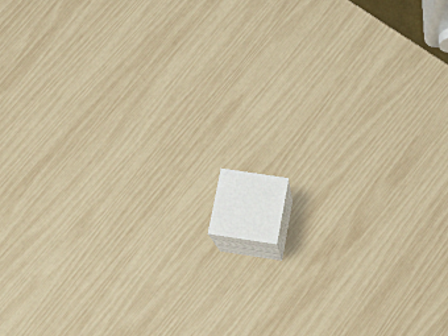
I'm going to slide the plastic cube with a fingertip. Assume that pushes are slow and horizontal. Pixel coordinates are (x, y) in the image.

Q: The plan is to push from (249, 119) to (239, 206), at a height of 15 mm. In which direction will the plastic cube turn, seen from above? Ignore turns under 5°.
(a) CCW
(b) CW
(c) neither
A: a
